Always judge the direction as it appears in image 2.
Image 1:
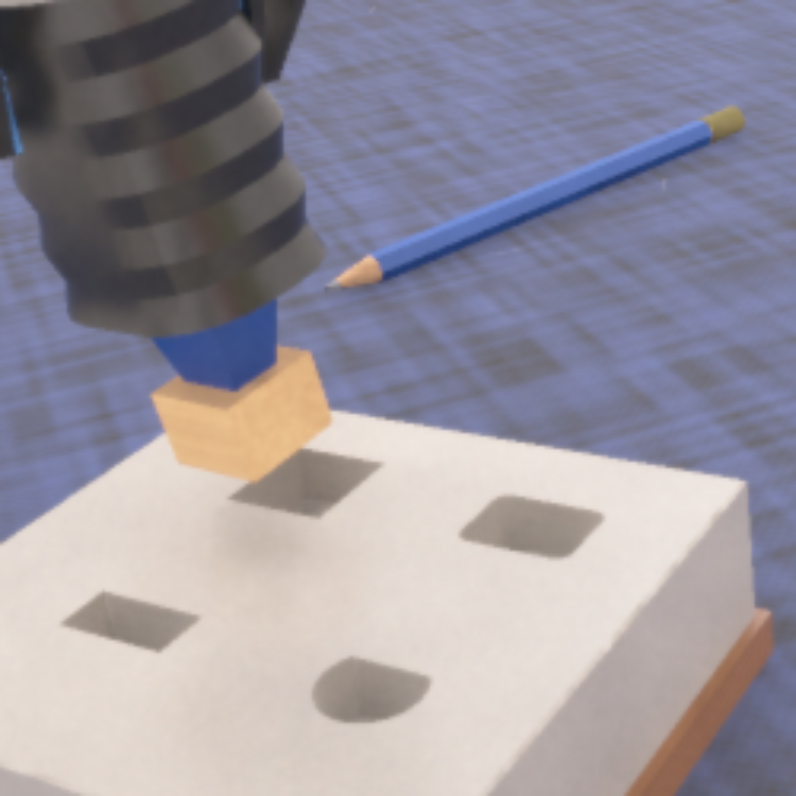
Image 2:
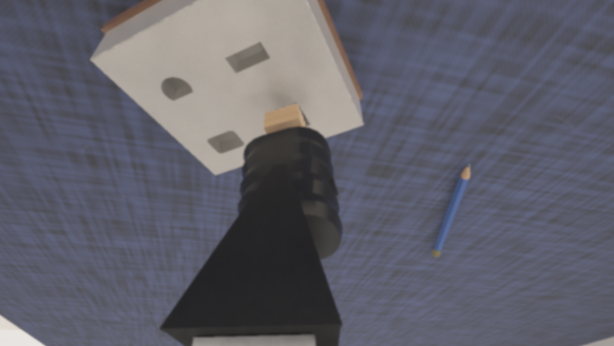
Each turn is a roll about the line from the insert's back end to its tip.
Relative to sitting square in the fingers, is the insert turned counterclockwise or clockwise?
Counterclockwise
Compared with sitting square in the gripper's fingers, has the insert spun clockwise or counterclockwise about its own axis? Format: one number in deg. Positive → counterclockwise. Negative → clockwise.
13.5
